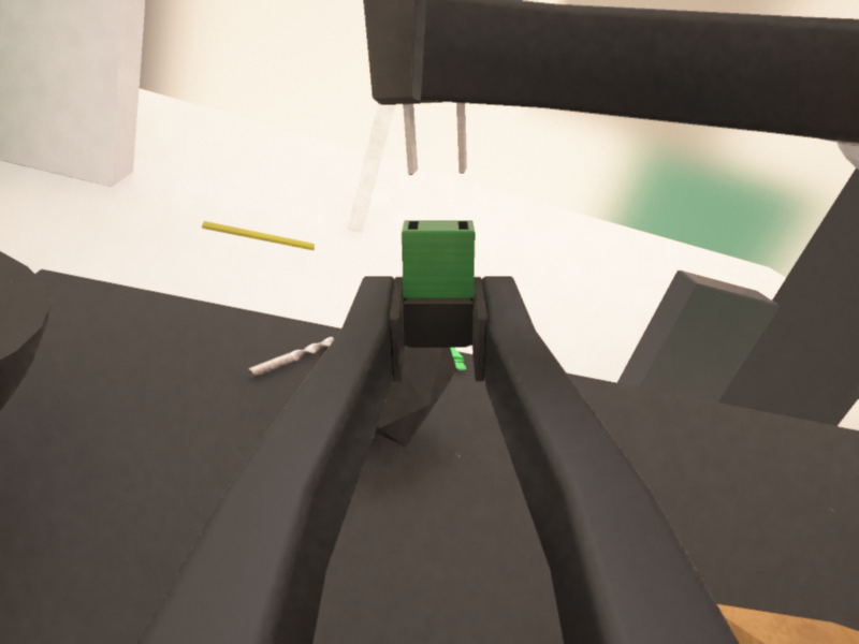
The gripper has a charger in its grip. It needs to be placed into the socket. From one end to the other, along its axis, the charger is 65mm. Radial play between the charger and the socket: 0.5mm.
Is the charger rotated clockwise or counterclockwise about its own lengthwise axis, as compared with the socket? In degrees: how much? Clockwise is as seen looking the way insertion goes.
clockwise, 8.5 degrees

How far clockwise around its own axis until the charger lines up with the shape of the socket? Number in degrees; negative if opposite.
-8.5

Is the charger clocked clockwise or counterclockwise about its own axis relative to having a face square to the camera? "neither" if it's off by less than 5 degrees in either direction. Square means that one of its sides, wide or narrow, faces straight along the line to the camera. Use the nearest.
clockwise

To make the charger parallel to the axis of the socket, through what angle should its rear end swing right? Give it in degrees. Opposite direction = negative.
3.0

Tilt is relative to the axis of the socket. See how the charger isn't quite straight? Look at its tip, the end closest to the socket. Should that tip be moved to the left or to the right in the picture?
Left

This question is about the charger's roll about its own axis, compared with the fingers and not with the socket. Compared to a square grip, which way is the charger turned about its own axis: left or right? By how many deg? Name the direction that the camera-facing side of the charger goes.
left, 21.9 degrees

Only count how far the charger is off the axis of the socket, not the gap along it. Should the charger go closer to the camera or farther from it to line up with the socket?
Closer

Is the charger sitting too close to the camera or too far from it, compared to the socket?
Too far

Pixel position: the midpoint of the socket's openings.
x=438, y=225

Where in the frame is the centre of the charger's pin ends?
x=437, y=172

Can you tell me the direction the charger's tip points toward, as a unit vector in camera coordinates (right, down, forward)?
[0.05, 0.92, 0.40]

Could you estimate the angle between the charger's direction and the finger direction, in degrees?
96.4 degrees

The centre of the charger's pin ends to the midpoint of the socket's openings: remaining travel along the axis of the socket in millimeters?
12.4 mm

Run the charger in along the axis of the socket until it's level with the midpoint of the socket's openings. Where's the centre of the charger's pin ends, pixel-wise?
x=437, y=220
